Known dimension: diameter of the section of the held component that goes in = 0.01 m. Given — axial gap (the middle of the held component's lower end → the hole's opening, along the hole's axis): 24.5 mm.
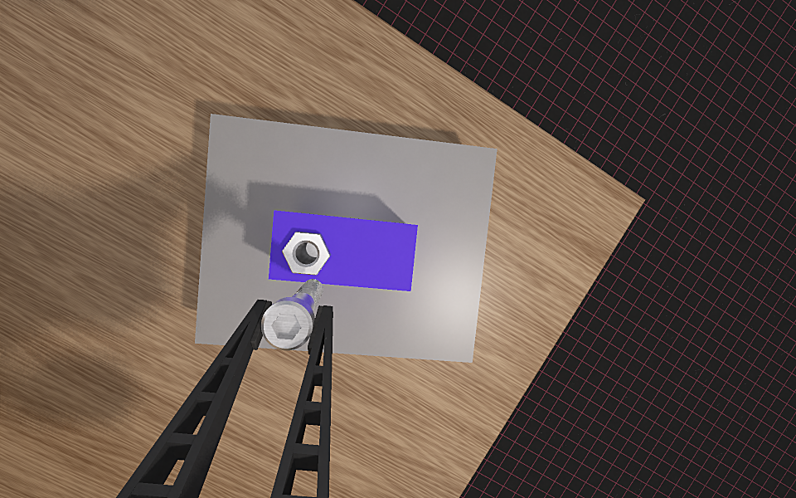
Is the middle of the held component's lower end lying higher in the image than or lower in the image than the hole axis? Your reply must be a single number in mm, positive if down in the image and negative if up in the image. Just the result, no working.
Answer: +14.5

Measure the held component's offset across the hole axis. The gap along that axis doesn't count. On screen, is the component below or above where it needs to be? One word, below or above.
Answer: below

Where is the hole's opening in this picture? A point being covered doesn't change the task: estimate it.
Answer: [306, 253]

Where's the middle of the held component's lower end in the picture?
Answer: [313, 289]

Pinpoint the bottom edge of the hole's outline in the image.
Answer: [306, 264]

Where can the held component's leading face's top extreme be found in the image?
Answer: [312, 279]

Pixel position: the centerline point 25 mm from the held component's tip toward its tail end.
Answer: [305, 300]

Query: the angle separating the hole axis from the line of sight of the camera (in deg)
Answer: 9

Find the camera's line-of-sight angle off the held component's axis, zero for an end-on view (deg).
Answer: 12

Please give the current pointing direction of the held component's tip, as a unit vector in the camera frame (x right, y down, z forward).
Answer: [-0.09, -0.07, 0.99]

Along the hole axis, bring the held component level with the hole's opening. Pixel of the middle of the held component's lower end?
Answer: [318, 281]

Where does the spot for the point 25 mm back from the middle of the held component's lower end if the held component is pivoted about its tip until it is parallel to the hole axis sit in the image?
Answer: [305, 300]
